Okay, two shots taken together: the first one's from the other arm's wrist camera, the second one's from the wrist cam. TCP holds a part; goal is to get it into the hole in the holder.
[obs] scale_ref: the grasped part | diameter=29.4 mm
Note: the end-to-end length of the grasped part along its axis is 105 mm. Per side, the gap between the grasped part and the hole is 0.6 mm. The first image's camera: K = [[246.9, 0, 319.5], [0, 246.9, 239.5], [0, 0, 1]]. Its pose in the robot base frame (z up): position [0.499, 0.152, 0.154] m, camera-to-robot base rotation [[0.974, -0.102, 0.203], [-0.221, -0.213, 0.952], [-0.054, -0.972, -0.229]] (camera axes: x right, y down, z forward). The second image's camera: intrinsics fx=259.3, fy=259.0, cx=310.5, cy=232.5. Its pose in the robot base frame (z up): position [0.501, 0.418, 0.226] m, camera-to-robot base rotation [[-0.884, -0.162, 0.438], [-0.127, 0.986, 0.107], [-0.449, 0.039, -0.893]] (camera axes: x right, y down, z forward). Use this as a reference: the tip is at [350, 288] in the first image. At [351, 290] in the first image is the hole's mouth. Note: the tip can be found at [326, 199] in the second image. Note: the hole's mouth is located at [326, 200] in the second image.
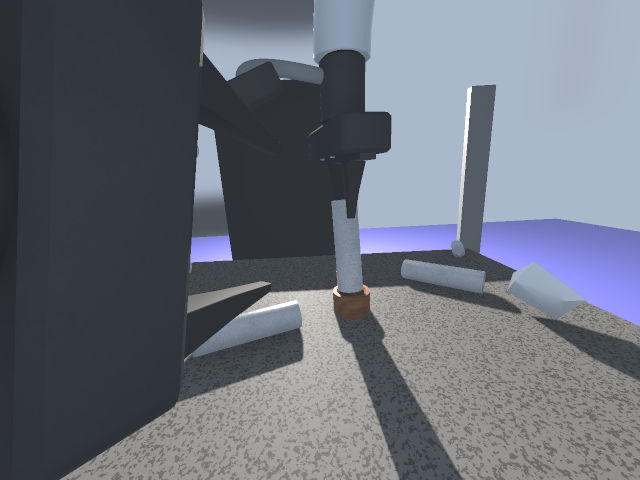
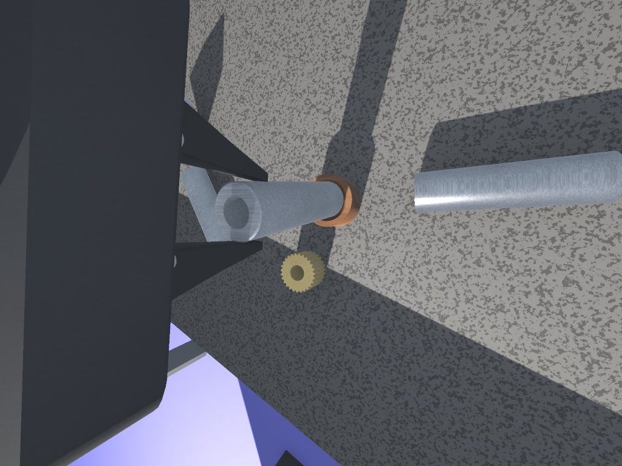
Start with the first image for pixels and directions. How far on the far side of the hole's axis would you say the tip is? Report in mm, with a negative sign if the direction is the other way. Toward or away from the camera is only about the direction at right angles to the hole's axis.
-1.0

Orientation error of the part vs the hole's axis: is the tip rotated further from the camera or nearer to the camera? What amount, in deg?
7 degrees nearer

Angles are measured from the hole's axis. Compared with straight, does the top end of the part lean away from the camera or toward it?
away

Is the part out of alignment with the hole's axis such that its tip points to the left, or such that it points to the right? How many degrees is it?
3 degrees right

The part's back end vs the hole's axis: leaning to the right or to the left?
left
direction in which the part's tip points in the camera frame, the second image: [0.46, -0.17, 0.87]
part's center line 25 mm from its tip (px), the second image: [312, 201]
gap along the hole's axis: 2.1 mm
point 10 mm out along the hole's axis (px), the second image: [321, 199]
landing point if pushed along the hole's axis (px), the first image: [350, 290]
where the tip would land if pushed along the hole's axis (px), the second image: [327, 199]
